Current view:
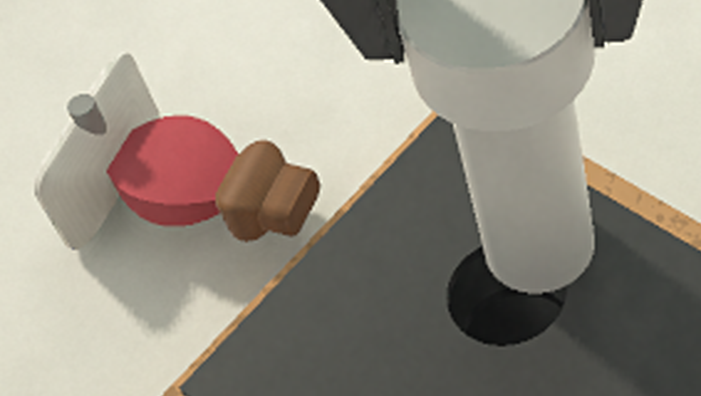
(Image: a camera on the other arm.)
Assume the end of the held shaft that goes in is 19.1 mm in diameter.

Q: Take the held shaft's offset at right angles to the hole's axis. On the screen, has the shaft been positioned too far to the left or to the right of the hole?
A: It has been positioned too far to the right.

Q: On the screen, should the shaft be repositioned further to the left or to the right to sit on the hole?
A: It should be repositioned further to the left.

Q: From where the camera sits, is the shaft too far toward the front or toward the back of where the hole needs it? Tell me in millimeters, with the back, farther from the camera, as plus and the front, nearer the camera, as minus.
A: +8 mm

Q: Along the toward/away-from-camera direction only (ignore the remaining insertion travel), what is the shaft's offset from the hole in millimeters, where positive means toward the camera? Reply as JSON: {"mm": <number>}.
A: {"mm": -8}
